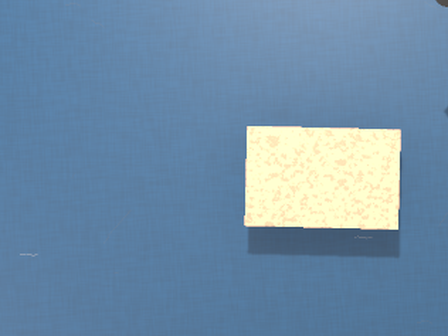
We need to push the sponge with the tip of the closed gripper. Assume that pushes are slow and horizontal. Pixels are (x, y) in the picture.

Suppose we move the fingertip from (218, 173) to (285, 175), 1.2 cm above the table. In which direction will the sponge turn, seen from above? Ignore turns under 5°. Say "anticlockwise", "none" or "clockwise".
none
